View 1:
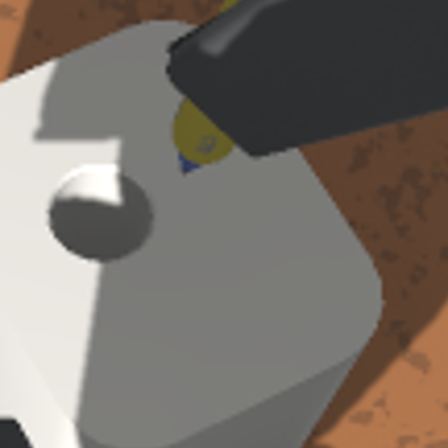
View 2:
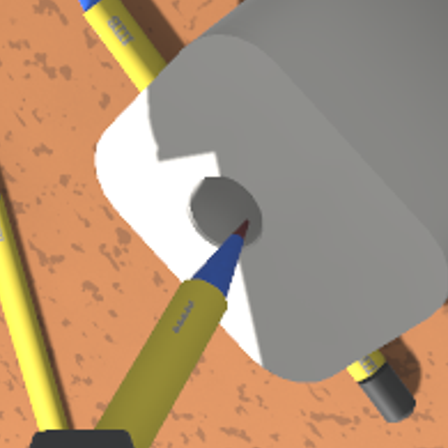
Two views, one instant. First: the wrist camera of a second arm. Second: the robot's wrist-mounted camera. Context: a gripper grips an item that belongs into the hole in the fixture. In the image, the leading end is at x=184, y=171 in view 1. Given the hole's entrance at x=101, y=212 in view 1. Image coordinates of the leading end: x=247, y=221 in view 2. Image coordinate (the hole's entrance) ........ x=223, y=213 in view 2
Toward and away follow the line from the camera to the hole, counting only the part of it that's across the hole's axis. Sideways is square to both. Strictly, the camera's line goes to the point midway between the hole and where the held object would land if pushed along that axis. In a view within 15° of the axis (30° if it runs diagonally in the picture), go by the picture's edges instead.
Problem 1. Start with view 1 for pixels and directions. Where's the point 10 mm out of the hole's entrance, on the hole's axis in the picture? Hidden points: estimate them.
x=110, y=170
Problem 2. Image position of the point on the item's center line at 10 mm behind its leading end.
x=197, y=146
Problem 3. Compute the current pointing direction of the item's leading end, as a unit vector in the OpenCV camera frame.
[-0.01, 0.08, 1.00]
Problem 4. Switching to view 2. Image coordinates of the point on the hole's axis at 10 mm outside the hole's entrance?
x=189, y=247
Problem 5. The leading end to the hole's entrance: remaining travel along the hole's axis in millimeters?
7 mm
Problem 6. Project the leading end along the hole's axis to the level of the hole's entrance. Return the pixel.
x=270, y=198
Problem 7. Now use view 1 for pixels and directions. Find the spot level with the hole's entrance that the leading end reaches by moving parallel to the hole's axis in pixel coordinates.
x=176, y=200
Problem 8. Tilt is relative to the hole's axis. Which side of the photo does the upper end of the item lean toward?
The right.
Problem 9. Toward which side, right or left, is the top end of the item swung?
right
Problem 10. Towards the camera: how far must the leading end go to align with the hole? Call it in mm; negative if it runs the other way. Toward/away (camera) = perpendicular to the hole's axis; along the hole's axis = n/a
4
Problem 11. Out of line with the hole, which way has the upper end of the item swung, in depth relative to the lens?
Toward the lens
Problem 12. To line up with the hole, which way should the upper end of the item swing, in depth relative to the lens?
Away from the lens
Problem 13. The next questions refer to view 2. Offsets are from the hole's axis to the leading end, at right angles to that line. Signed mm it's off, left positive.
-3 mm
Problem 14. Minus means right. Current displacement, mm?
-3 mm
